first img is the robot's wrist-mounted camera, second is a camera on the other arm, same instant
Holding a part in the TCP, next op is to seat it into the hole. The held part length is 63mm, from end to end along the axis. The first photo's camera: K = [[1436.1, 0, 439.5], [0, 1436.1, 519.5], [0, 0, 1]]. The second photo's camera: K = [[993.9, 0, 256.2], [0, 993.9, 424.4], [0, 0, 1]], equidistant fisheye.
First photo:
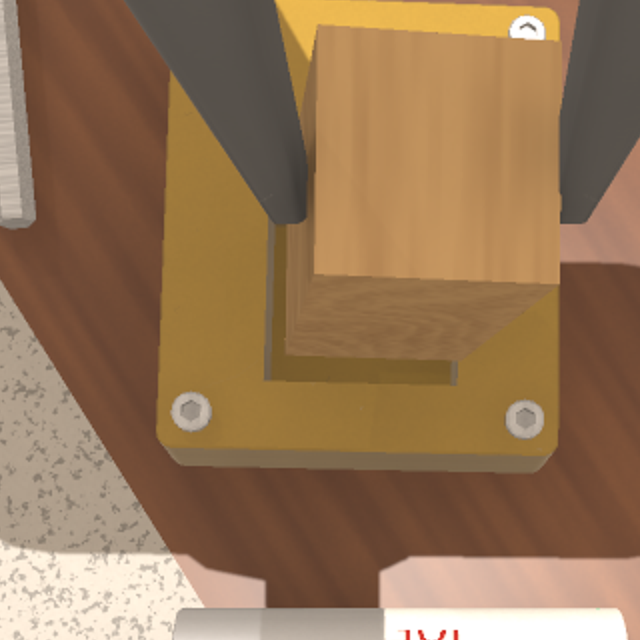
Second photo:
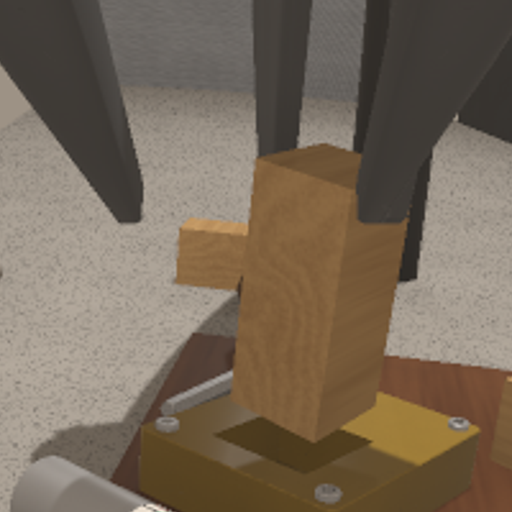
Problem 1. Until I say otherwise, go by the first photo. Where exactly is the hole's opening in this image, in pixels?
(362, 289)
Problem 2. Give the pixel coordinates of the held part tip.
(375, 270)
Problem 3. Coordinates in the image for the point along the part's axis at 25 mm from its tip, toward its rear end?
(395, 233)
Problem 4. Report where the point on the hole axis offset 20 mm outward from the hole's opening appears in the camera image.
(362, 250)
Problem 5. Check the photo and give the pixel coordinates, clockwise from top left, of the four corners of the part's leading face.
(287, 177), (463, 186), (461, 360), (285, 355)
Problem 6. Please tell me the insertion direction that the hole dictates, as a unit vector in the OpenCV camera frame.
[-0.05, 0.12, 0.99]
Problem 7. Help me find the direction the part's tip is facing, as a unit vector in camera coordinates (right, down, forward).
[-0.15, 0.02, 0.99]
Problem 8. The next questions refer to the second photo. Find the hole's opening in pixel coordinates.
(293, 438)
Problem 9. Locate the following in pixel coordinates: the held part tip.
(303, 403)
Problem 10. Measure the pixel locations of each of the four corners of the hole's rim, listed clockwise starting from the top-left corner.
(211, 435), (283, 407), (373, 441), (305, 474)
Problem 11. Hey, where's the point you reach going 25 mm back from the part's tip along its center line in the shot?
(316, 315)
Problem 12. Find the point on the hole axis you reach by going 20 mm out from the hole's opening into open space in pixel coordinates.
(301, 366)
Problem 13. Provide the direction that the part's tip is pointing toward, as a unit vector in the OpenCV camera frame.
[-0.10, 0.85, 0.51]
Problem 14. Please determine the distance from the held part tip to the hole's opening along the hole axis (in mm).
10.5
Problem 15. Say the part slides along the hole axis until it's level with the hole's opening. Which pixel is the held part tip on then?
(299, 440)
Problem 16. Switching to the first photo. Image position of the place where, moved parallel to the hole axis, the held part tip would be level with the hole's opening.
(374, 289)
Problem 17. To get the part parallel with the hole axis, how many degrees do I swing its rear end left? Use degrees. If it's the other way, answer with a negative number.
5.9
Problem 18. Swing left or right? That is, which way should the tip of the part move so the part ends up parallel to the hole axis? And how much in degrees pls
5.9° right
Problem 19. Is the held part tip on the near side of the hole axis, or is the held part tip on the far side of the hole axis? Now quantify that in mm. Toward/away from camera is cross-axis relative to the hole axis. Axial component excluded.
0.0 mm
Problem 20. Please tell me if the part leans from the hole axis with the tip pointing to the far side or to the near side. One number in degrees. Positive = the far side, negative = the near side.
5.6
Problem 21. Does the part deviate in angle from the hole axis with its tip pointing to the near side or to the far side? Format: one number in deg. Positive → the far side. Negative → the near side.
5.6
